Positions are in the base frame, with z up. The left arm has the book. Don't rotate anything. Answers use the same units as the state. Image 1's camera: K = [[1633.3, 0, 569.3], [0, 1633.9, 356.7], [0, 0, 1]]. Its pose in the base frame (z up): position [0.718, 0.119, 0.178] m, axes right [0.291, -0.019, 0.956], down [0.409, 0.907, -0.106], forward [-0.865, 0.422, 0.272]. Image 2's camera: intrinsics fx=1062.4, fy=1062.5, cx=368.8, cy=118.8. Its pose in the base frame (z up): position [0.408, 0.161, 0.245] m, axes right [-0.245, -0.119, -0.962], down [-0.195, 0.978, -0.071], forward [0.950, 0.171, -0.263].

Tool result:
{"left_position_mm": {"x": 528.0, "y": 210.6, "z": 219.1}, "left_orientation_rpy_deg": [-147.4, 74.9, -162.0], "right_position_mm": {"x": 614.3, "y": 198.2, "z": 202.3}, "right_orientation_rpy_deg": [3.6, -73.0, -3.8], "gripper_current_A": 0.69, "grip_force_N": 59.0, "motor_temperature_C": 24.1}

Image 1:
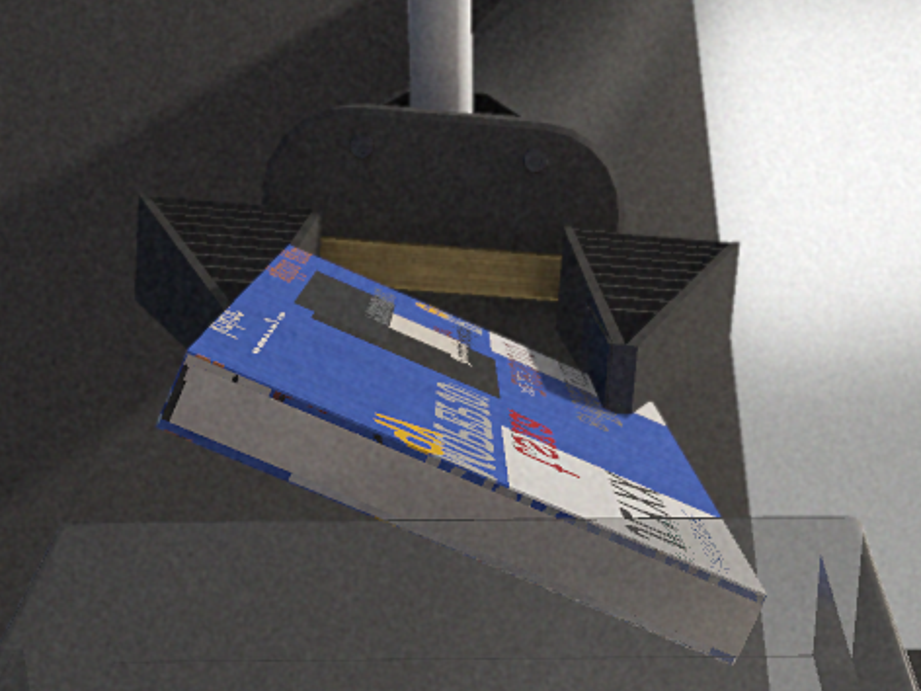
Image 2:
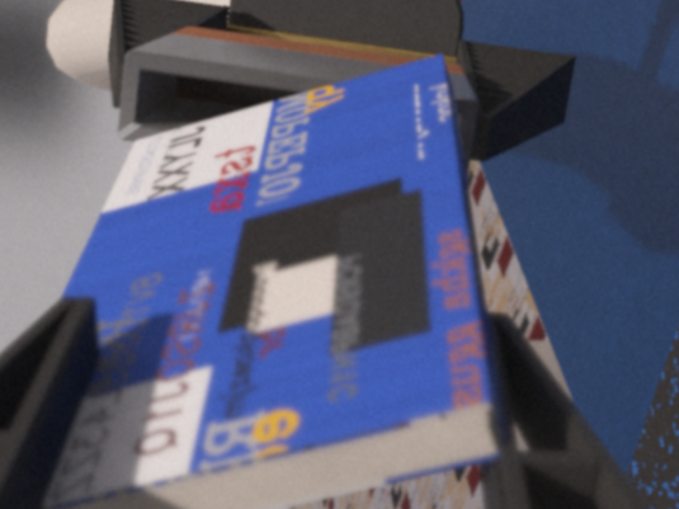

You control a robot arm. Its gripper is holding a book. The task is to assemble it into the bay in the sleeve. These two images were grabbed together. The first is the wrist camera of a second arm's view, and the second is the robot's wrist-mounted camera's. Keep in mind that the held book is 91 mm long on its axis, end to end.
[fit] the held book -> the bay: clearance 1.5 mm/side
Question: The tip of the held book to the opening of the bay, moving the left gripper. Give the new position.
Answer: {"x": 538.5, "y": 213.2, "z": 216.2}

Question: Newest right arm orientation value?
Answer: [3.6, -73.0, -3.8]
